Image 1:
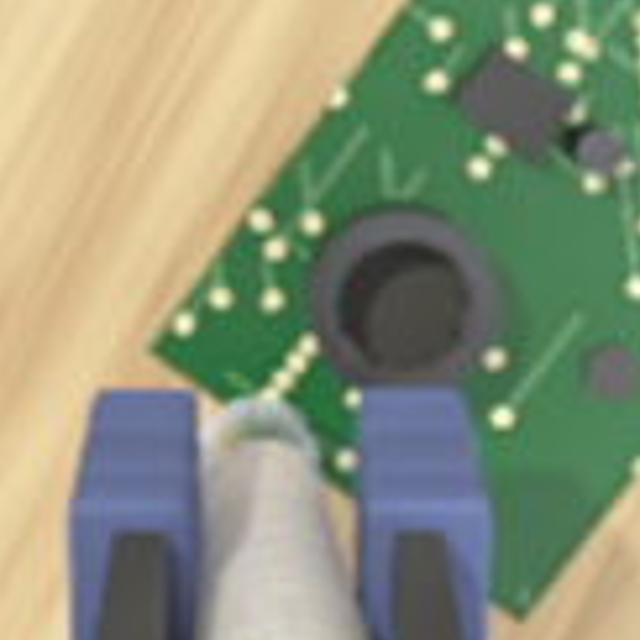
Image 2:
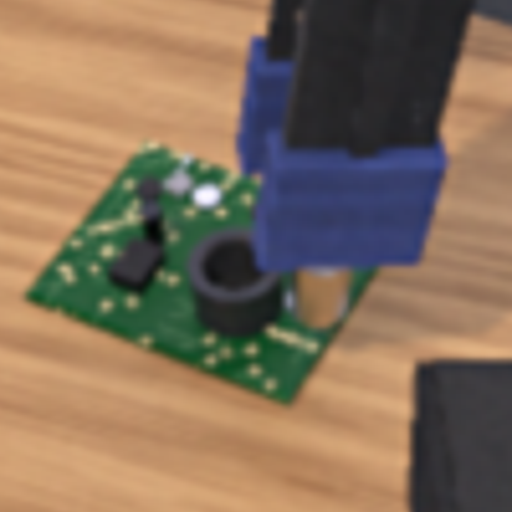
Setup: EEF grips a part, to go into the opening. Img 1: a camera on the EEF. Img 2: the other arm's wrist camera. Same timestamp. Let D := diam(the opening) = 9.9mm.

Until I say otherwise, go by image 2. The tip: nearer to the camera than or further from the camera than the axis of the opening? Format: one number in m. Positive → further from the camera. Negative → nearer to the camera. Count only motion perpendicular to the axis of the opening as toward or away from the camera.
-0.0100
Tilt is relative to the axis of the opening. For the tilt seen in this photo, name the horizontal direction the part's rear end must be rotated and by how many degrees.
Left, 6°
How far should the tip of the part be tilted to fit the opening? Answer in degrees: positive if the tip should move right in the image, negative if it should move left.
+6°
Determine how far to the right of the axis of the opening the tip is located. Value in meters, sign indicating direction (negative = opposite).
0.0115
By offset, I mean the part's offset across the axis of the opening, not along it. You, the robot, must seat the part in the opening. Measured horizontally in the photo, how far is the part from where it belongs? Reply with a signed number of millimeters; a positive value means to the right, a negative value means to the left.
+11.5 mm
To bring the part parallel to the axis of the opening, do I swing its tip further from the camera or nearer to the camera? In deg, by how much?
further, 2°
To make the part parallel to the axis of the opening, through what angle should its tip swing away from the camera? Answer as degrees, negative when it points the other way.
2
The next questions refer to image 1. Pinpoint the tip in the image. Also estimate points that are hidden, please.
[256, 451]
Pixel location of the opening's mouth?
[403, 308]
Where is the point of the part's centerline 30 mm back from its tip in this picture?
[274, 600]
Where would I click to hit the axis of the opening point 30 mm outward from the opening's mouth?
[440, 378]
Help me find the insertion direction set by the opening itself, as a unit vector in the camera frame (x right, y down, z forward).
[-0.02, -0.13, 0.99]
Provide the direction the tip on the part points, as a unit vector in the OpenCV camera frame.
[-0.05, -0.24, 0.97]
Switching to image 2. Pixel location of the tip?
[317, 306]
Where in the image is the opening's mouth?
[235, 263]
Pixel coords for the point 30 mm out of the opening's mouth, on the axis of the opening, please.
[219, 117]
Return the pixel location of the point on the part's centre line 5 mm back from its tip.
[319, 282]
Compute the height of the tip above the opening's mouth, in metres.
0.0006 m
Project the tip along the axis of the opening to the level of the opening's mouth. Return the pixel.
[317, 308]
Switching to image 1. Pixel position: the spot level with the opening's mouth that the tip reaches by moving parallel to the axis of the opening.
[256, 450]
